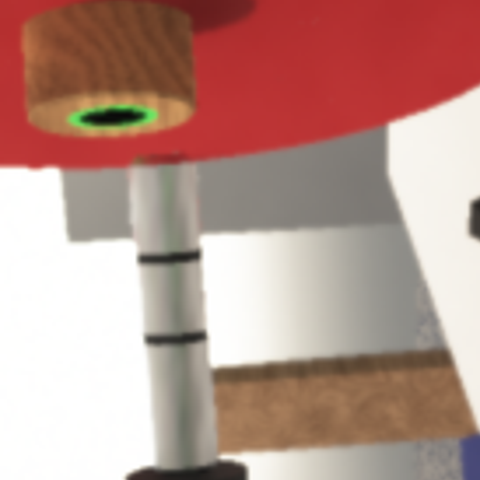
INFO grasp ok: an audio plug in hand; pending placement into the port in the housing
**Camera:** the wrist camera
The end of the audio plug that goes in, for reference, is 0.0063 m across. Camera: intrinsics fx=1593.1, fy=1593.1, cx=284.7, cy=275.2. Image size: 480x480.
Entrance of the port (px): (113, 117)
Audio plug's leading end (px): (161, 154)
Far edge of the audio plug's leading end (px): (160, 154)
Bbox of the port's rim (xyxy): [78, 108, 147, 125]
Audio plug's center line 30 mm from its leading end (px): (185, 471)
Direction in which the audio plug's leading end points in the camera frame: [-0.07, -0.99, -0.09]
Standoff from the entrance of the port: 5.7 mm
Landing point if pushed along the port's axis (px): (156, 94)
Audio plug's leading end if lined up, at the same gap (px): (117, 174)
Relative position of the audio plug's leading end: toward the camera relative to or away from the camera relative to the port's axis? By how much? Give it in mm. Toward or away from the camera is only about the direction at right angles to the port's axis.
Toward, 7.5 mm
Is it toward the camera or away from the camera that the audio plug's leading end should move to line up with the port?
Away
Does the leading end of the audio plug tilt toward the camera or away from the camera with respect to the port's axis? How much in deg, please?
Toward, 13°
